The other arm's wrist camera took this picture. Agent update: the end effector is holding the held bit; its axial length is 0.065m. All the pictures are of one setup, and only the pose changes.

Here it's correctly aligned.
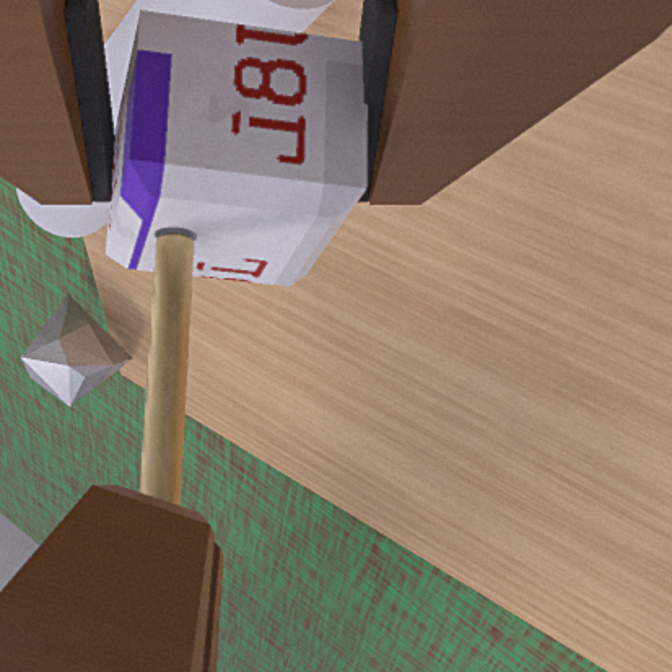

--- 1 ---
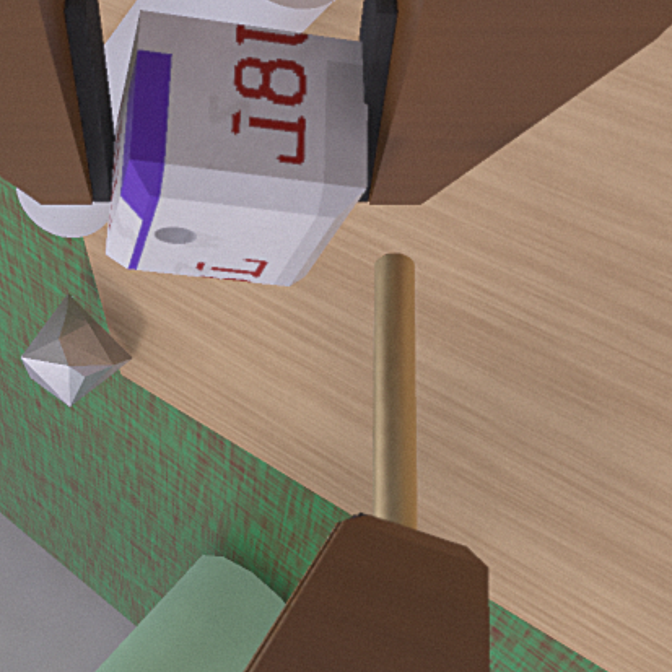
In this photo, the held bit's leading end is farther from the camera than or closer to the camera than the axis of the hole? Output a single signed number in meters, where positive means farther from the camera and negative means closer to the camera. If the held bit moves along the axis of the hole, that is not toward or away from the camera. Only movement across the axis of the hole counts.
-0.0023
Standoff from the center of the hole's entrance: 0.0031 m

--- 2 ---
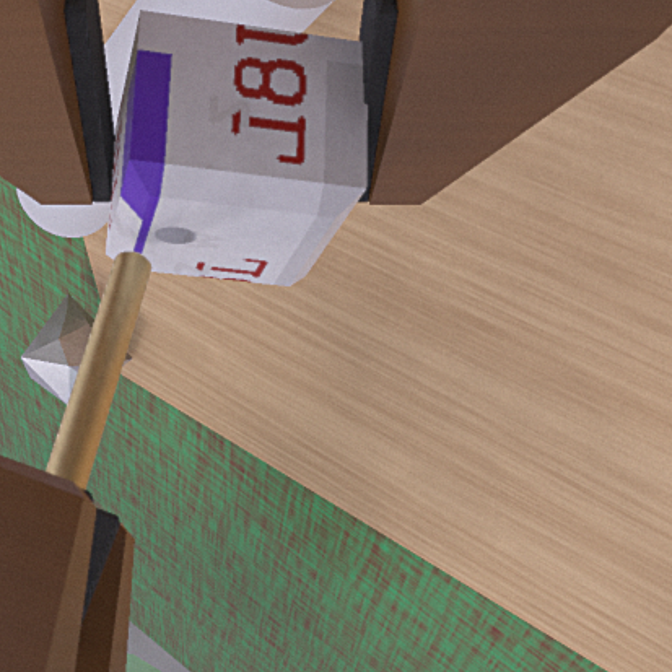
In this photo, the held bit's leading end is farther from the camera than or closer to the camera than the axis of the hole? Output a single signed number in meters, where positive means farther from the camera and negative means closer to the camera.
0.0025
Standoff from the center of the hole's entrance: 0.0022 m

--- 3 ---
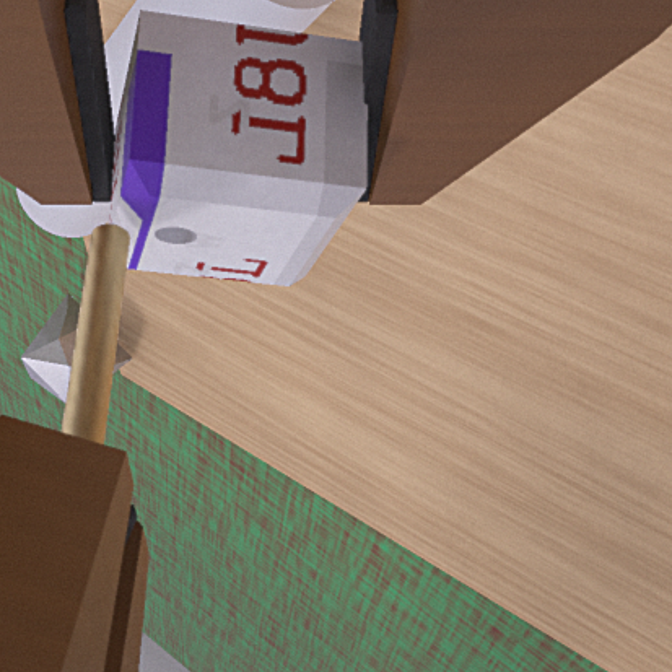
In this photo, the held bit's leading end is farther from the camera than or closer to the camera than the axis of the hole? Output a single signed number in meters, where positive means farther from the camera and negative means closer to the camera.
-0.0007
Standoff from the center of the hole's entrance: 0.0006 m

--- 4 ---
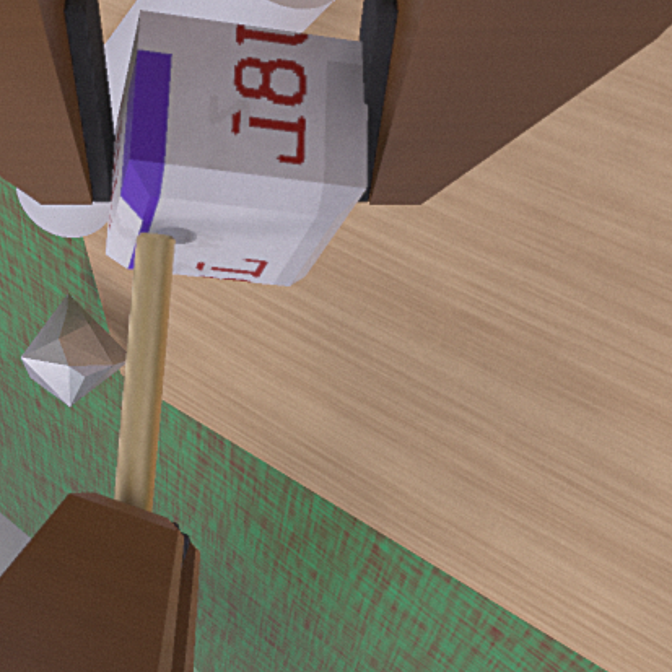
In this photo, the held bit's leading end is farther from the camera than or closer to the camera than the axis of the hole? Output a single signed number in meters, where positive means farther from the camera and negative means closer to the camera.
-0.0016
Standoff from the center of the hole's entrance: 0.0007 m

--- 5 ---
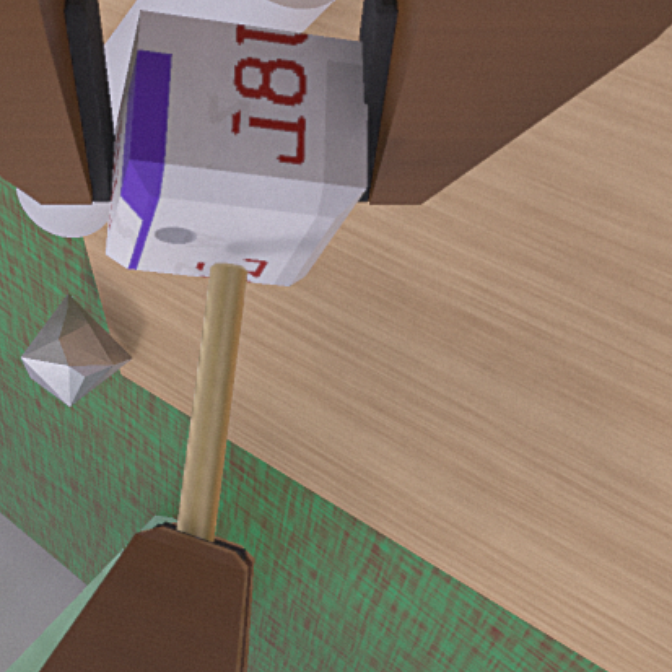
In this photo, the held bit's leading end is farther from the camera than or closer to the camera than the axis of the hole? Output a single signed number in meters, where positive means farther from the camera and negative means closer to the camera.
0.0031
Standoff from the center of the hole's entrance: 0.0018 m

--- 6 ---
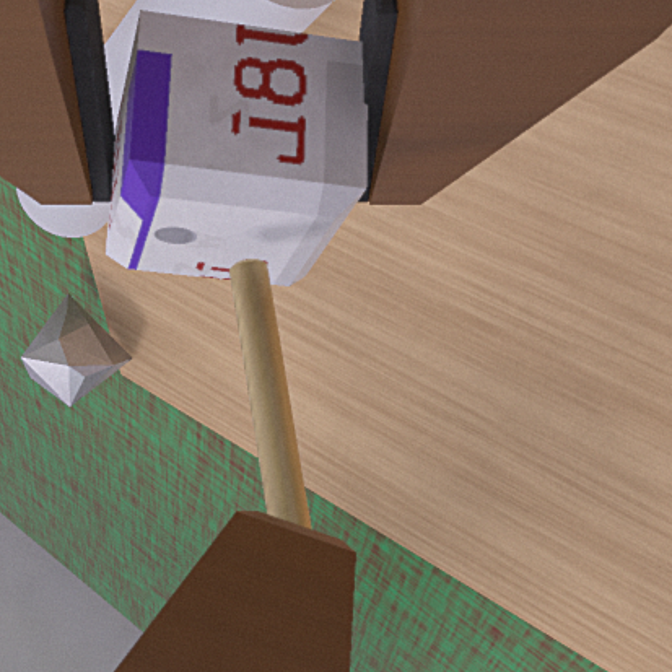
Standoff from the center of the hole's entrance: 0.0028 m
